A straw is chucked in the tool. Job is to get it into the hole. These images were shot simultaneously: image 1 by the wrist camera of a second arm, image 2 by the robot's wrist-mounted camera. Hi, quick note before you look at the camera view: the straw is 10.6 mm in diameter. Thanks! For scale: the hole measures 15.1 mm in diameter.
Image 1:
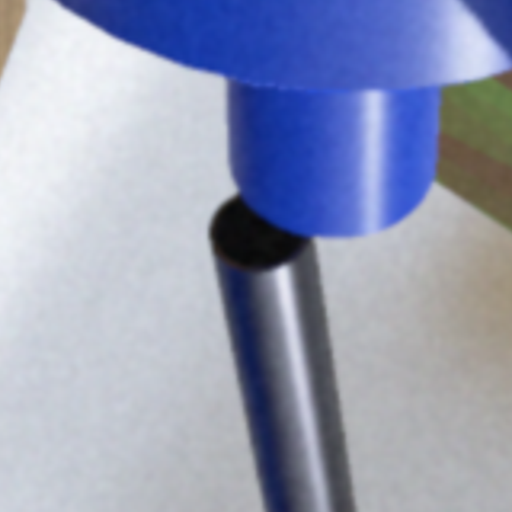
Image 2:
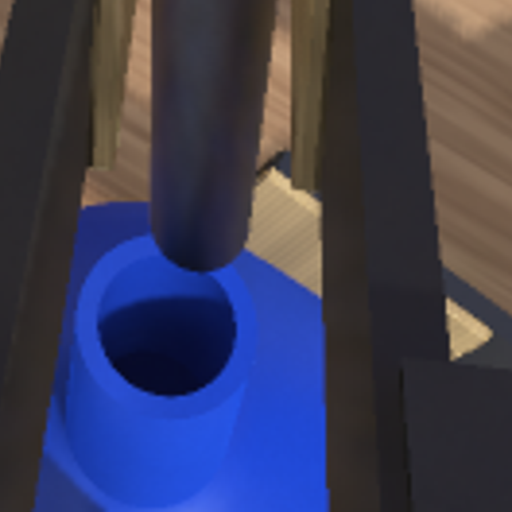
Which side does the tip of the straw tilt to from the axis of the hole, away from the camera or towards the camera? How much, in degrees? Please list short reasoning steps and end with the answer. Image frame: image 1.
Tip at (260, 228)
30 mm back along its center line: (292, 411)
If it were straight, that would be at (264, 414)
The difference has a component of 3.4 px away from the camera
At about 8.2 px/mm, that's 3.4 / 8.2 = 0.4 mm
Its rear end leans asin(0.4 / 30) = 1° that way, so its tip points towards the camera
Final answer: Towards, 1°
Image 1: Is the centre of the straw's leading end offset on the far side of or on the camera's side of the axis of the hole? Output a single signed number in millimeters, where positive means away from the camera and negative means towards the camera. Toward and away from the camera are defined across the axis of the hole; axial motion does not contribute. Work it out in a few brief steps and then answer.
Image 1: tip at (260, 228), hole at (331, 155)
Image 2: tip at (199, 221), hole at (166, 324)
Let g be the gap along the axis, d the offset away from image 1's camera, and s the offset to the right in image 1
s ≈ -6.9 mm
In image 1 it looks 7.4 mm out along the axis: 0.67 g - 0.74 d - 0.02 s = 7.4
In image 2 it looks 1.3 mm across the axis (right is positive): -0.94 d - 0.34 s = 1.3
Solving: g = 12.1 mm, d = 1.1 mm
Final answer: 1.1
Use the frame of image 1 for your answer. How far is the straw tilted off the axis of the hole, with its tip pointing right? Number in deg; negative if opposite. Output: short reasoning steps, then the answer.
Tip at (260, 228)
30 mm back along its center line: (292, 411)
If it were straight, that would be at (264, 414)
The difference has a component of 28.0 px right
At about 9.18 px/mm, that's 28.0 / 9.18 = 3.1 mm
Its rear end leans asin(3.1 / 30) = 6° that way, so its tip points left
Final answer: -6
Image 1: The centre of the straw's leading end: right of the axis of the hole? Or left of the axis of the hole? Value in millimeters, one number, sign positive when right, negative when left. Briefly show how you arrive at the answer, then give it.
Tip at (260, 228), hole at (331, 155)
Gap along the axis ≈ 12.0 mm
Pushed straight in, it lands at (258, 144)
Its miss has a component of 72.7 px left
Scale that way ≈ 10.49 px/mm
Offset = 72.7 / 10.49 = 6.9 mm
Final answer: -6.9
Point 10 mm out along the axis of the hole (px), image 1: (330, 226)
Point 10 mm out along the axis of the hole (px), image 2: (173, 289)
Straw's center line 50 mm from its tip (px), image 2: (212, 32)
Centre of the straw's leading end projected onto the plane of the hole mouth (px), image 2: (190, 265)
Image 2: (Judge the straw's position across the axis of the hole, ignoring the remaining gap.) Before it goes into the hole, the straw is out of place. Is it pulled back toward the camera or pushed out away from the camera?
Pushed out
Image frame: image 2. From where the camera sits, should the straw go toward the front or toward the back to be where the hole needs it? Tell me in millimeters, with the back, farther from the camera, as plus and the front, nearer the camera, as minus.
-6.9 mm
